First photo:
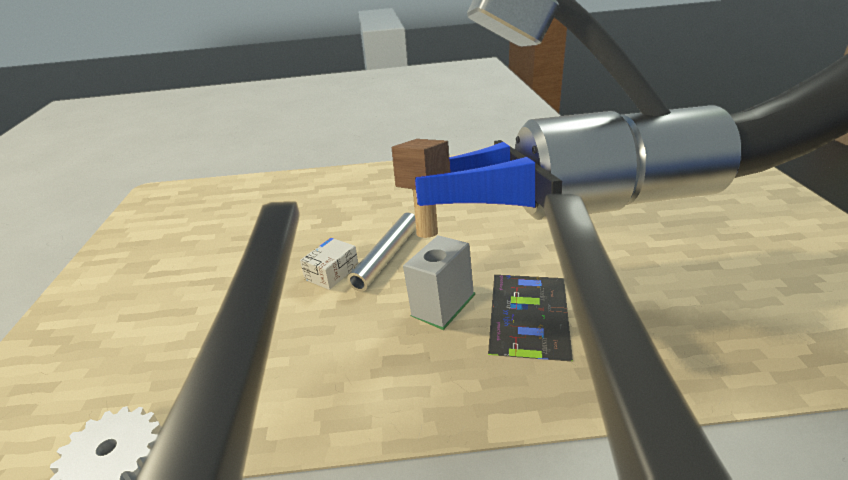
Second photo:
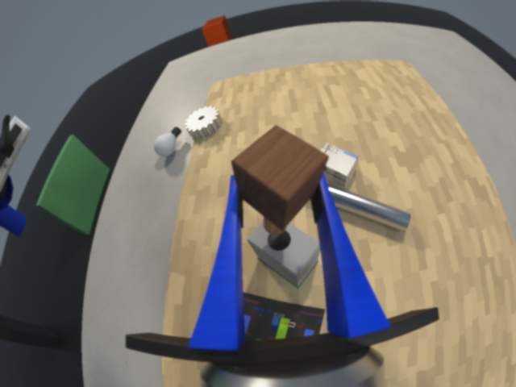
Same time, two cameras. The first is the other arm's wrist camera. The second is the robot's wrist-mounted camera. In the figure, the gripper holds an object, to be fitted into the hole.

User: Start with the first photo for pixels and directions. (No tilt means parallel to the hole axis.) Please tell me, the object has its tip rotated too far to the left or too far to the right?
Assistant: Too far to the left.
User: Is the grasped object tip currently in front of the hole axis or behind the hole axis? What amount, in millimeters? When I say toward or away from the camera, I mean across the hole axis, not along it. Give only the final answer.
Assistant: 0 mm
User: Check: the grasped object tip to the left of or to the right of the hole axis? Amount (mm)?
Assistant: left, 3 mm
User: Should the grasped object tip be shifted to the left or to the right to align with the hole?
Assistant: right
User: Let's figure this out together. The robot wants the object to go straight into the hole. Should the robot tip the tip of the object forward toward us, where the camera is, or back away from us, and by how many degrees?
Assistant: Back away from us, 9 degrees.
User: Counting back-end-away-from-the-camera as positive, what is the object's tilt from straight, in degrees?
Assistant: 9 degrees
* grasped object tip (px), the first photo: (427, 233)
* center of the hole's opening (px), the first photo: (435, 255)
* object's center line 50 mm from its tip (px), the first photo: (421, 160)
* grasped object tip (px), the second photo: (275, 223)
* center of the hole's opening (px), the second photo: (279, 239)
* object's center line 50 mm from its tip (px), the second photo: (279, 175)
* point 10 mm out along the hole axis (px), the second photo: (277, 233)
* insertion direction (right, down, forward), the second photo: [0.19, 0.55, 0.82]
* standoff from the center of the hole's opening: 18 mm
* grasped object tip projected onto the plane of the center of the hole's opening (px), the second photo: (278, 235)
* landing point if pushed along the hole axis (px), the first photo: (430, 256)
